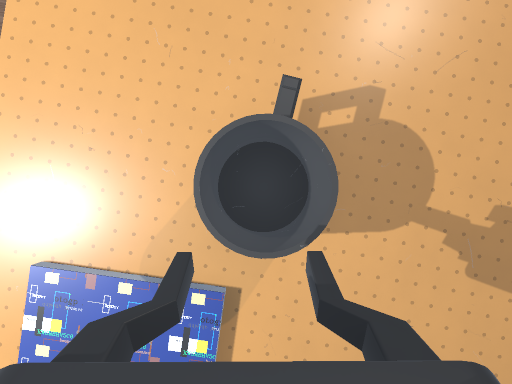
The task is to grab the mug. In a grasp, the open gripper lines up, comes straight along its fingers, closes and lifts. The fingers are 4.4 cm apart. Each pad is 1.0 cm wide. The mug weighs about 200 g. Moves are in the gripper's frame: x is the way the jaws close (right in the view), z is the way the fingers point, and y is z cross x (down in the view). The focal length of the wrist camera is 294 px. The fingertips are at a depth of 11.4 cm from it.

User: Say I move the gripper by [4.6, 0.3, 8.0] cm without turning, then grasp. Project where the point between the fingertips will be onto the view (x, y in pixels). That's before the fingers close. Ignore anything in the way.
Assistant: [324, 183]

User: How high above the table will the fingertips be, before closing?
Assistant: 5.3 cm

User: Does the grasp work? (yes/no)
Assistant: yes
